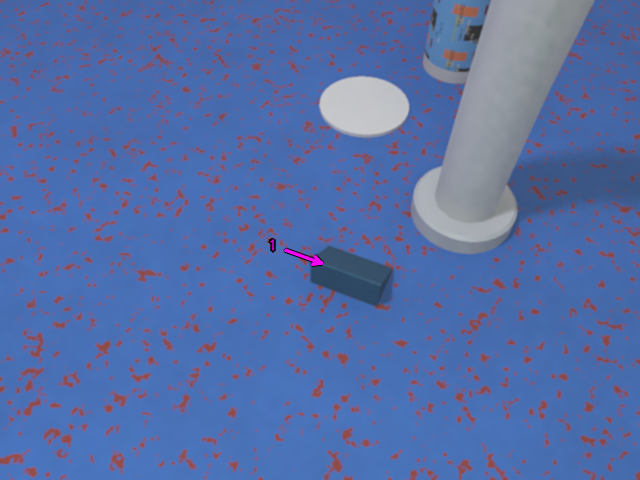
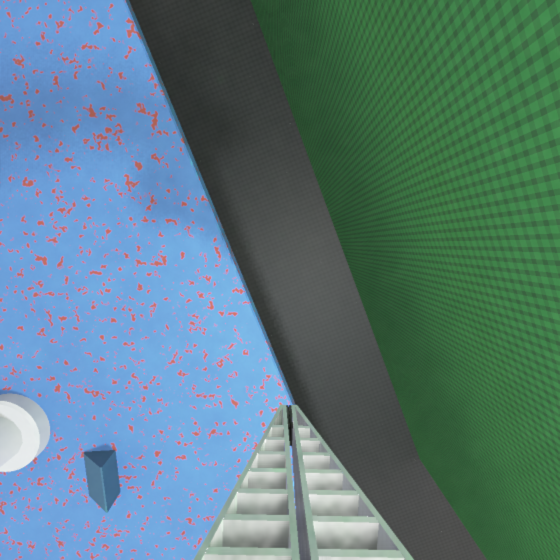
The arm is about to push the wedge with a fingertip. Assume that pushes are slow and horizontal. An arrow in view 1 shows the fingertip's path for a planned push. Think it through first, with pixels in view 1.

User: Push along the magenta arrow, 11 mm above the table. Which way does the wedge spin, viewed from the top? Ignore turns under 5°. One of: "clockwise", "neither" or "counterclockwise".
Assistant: Center of mass: [350, 273]
Path: [285, 250] to [321, 263]
The line of the push goes through the center of mass.
That leaves almost no lever to turn it.
Answer: neither
